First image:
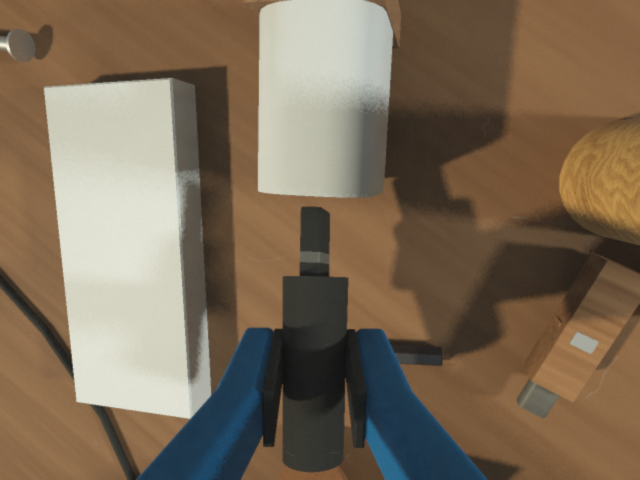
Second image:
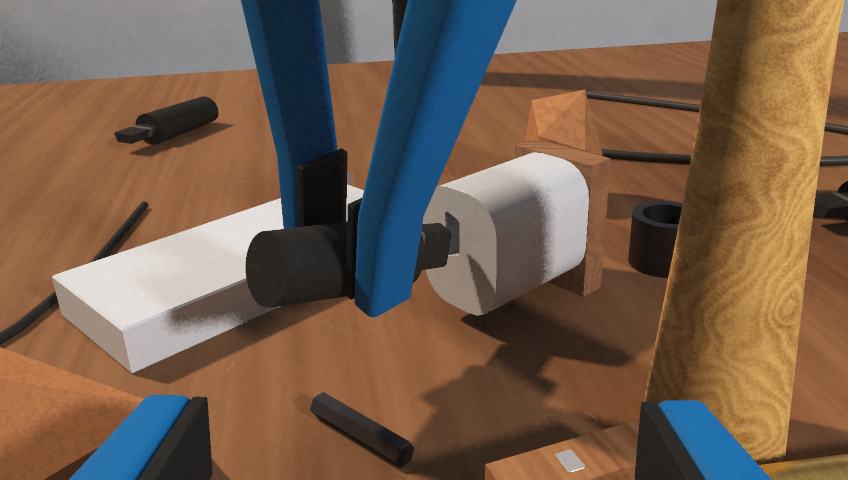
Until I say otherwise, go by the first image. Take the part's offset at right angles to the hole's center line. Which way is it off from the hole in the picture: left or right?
Right

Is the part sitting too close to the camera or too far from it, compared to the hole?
Too far

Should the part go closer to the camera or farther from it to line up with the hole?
Closer

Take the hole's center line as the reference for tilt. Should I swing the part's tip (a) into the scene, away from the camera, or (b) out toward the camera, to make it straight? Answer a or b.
b
